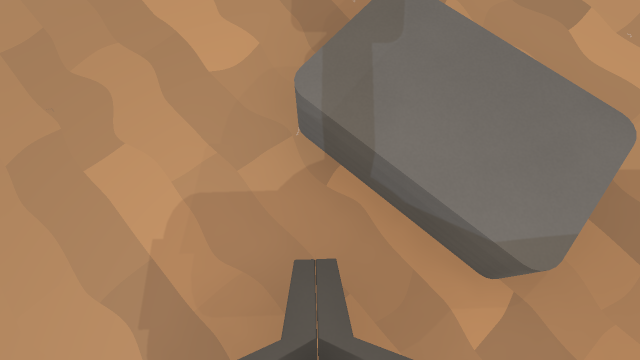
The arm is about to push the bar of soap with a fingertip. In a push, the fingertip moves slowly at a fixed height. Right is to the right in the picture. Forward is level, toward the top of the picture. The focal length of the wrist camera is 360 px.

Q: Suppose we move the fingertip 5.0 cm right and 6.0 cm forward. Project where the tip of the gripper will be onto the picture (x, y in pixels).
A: [467, 99]

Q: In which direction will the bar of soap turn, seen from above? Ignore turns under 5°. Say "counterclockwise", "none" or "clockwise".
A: none
